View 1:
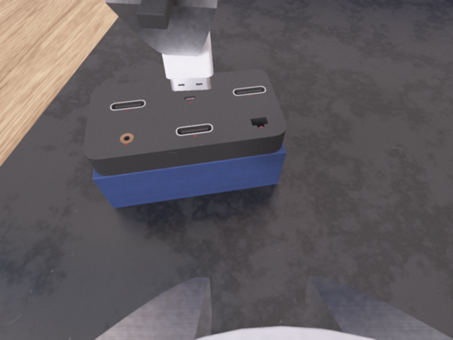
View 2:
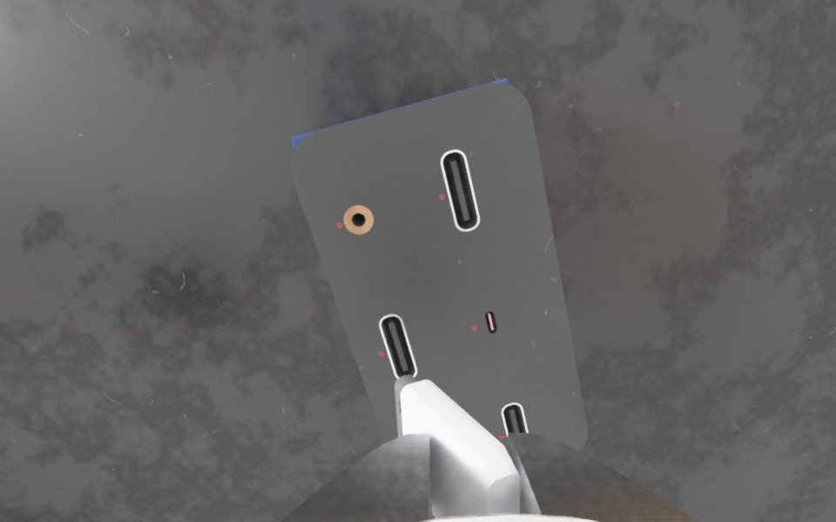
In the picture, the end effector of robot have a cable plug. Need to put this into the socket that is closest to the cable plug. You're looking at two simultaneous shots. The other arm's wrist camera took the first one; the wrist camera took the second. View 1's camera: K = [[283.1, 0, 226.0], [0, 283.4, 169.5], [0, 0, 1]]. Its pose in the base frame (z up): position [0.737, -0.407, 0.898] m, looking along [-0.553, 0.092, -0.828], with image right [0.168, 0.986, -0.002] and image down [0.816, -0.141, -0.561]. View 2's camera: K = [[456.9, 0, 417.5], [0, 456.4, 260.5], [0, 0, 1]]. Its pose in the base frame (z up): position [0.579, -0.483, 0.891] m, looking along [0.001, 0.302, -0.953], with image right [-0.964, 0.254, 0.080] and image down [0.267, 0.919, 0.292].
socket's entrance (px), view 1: [194, 129]
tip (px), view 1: [191, 88]
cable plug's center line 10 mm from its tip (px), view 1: [189, 72]
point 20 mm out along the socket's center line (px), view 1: [191, 109]
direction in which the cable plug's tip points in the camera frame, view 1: [0.07, 0.82, 0.56]
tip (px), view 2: [406, 415]
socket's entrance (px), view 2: [398, 348]
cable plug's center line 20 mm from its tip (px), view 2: [440, 454]
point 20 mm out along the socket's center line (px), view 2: [401, 378]
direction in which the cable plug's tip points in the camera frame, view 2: [-0.43, -0.17, 0.89]
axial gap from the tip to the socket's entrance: 37 mm
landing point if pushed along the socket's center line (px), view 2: [401, 352]
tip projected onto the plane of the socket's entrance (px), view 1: [197, 128]

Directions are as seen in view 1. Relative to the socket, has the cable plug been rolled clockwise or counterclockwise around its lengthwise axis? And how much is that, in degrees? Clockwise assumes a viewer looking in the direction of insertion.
clockwise, 13°

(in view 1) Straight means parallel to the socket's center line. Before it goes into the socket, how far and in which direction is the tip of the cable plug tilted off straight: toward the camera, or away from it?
22° toward the camera

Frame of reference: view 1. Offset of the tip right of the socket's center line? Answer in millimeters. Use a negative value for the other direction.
2
